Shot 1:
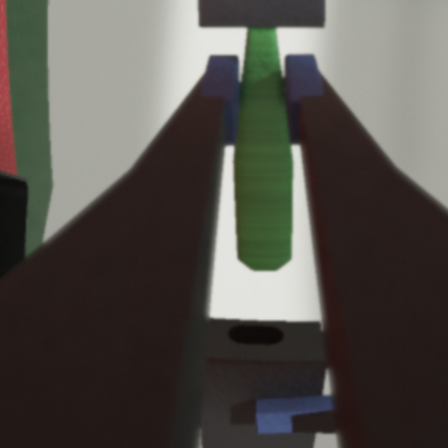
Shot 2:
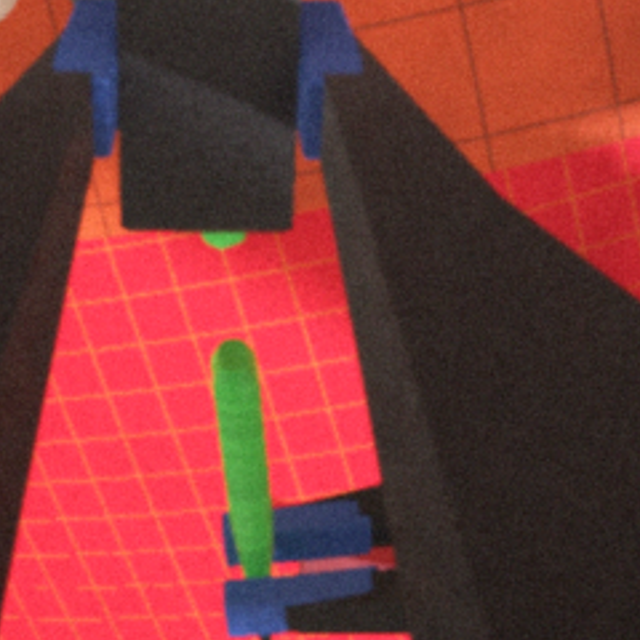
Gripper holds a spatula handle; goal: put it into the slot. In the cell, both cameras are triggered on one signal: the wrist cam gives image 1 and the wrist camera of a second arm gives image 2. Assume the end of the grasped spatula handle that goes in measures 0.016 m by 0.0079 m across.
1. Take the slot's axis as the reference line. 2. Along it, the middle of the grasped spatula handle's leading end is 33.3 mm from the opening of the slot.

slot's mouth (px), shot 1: (255, 334)
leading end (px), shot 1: (264, 266)
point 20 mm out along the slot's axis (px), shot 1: (258, 288)
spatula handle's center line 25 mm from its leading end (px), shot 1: (263, 197)
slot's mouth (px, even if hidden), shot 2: (193, 172)
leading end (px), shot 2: (233, 354)
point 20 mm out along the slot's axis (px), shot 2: (192, 284)
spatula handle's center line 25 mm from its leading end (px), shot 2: (244, 459)
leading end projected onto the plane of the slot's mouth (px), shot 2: (236, 175)
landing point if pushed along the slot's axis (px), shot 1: (259, 348)

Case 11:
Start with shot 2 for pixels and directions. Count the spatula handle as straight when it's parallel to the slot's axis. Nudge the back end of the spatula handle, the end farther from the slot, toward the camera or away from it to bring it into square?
Toward the camera

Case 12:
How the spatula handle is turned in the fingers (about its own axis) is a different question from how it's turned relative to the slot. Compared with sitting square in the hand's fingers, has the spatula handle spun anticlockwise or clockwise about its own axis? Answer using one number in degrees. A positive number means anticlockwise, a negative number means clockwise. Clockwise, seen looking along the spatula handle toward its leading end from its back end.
-2

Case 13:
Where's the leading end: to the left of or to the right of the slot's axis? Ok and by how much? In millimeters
6.6 mm right
